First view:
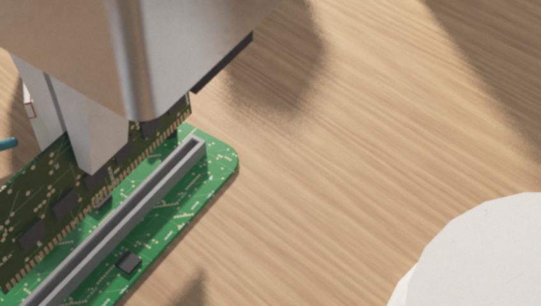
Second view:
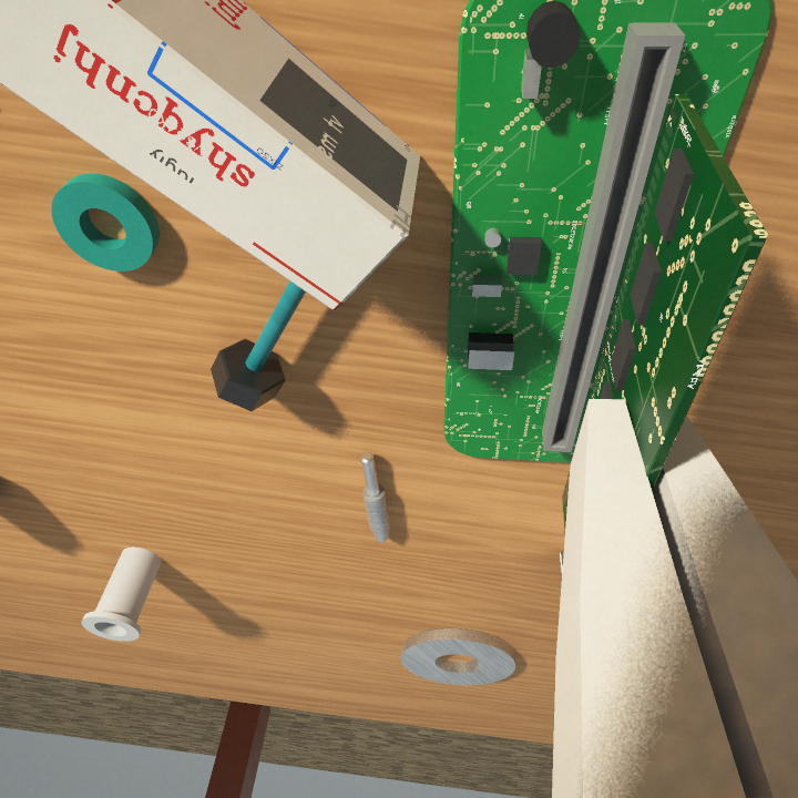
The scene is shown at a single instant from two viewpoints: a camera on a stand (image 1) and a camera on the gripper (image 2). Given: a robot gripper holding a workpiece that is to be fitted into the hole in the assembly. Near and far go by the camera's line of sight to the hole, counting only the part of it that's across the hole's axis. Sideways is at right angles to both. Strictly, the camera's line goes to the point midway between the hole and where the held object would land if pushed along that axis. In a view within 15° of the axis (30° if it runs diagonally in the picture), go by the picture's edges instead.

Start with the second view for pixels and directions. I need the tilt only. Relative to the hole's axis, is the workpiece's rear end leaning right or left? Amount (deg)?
2° left
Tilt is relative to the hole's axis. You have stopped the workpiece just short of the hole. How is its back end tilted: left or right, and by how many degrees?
Left, 2°
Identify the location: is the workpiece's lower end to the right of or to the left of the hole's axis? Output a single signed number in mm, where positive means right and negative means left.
0
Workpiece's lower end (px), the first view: [106, 194]
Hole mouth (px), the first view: [115, 221]
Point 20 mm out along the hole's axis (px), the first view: [105, 188]
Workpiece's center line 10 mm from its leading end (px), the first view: [101, 175]
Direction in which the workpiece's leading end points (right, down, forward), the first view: [0.02, 0.66, 0.75]
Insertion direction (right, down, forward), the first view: [-0.01, 0.64, 0.77]
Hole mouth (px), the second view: [594, 300]
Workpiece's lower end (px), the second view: [606, 352]
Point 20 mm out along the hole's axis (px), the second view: [609, 363]
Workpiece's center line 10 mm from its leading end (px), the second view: [612, 388]
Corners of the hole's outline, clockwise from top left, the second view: [645, 56], [666, 56], [565, 444], [553, 444]
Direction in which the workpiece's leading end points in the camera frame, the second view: [0.13, -0.71, 0.70]
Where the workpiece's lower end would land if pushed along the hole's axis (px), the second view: [594, 300]
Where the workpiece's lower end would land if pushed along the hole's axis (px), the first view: [114, 221]
